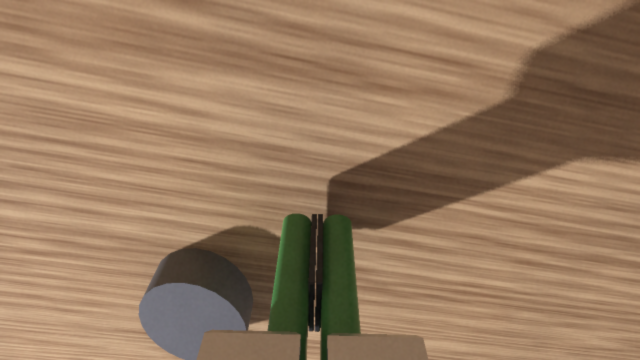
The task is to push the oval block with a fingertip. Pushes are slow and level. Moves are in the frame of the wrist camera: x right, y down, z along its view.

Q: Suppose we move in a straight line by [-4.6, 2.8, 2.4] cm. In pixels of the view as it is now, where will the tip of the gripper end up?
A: [194, 303]

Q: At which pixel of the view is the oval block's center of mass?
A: [200, 312]

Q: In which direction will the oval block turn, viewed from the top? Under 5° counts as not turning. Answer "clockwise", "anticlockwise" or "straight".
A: anticlockwise

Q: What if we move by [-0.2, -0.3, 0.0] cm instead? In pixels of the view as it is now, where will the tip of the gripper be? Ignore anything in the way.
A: [311, 230]

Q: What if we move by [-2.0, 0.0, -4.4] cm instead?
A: [189, 291]
